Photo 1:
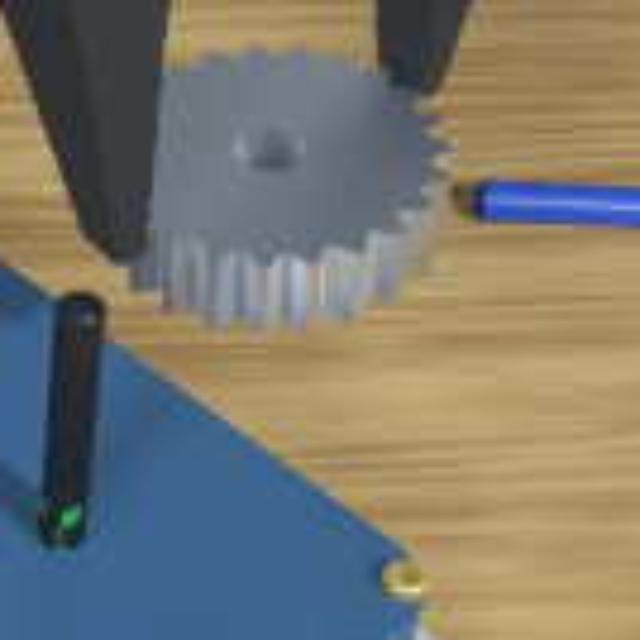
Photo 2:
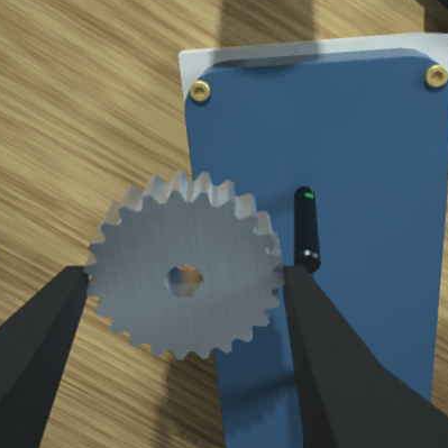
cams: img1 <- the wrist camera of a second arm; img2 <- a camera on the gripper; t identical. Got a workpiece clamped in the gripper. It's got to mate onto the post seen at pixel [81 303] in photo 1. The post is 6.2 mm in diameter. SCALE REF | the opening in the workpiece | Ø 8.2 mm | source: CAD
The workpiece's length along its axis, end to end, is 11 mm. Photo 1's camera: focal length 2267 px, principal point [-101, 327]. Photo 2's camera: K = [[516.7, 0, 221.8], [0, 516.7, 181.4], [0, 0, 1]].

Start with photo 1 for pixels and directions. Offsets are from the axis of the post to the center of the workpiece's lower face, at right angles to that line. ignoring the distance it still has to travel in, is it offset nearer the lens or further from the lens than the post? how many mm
further from the lens, 17.7 mm
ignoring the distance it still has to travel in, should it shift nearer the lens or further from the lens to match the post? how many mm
nearer the lens, 17.7 mm
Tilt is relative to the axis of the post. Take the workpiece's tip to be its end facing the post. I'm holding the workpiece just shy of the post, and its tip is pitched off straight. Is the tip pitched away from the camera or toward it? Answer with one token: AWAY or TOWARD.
AWAY
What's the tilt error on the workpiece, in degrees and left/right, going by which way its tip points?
5° right
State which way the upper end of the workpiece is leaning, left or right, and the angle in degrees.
Left, 5 degrees
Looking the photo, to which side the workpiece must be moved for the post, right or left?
Left
